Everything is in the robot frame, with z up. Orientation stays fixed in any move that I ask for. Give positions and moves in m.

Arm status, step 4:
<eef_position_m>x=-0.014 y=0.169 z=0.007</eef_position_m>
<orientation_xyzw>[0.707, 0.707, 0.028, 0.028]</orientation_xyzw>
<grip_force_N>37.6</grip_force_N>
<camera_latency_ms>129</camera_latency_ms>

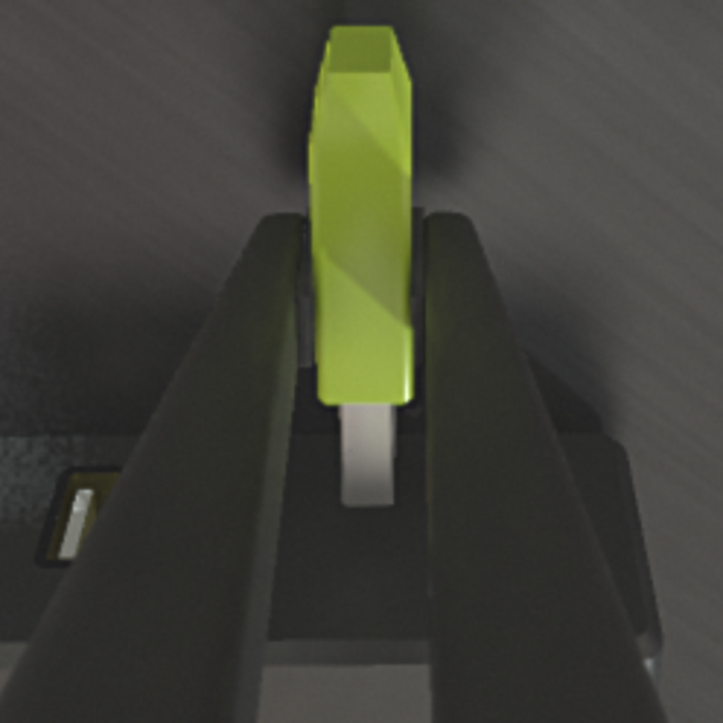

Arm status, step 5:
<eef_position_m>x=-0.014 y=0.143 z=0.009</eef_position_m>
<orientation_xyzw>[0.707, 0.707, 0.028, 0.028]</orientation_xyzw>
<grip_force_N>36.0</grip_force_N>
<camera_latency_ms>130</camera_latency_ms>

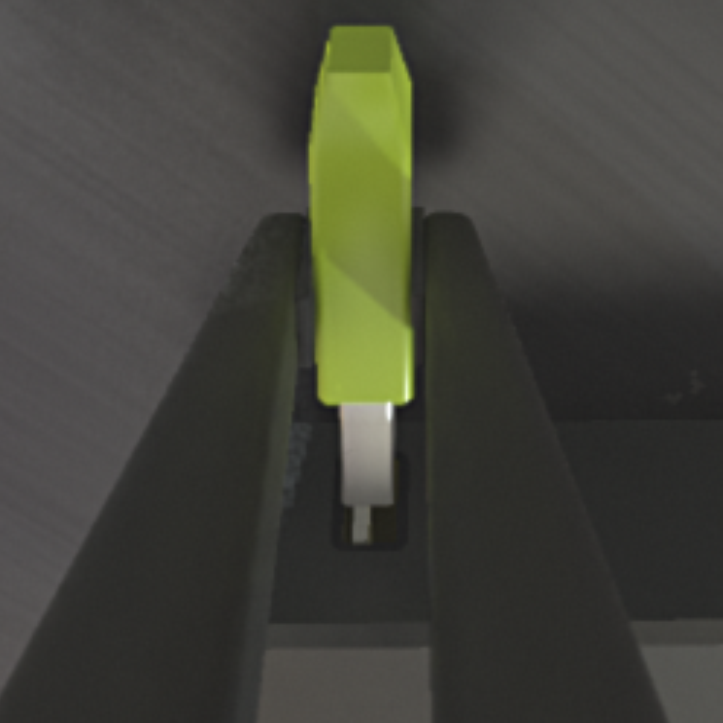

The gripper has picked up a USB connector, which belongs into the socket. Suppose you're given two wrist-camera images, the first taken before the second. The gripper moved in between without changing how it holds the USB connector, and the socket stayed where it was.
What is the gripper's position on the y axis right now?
0.143
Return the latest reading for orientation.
[0.707, 0.707, 0.028, 0.028]
